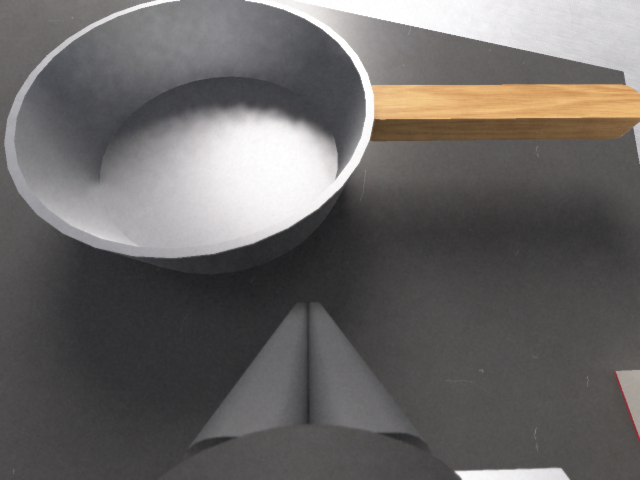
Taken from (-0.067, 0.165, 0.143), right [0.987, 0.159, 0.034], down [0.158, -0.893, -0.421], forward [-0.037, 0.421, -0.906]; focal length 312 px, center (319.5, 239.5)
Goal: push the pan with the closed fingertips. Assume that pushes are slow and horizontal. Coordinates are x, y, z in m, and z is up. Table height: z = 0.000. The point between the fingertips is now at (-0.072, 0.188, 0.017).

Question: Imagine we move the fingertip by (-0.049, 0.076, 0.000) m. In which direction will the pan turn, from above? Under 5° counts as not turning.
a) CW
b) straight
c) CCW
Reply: b

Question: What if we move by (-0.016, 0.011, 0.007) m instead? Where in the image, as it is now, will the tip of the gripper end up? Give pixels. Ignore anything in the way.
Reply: (274, 282)

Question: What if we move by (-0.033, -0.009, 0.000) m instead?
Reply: (221, 328)

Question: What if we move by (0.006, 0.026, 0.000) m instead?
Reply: (333, 262)

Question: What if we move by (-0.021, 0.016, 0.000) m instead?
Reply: (266, 273)

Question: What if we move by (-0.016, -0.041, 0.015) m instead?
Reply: (234, 436)

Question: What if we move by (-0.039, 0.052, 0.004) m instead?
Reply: (245, 190)
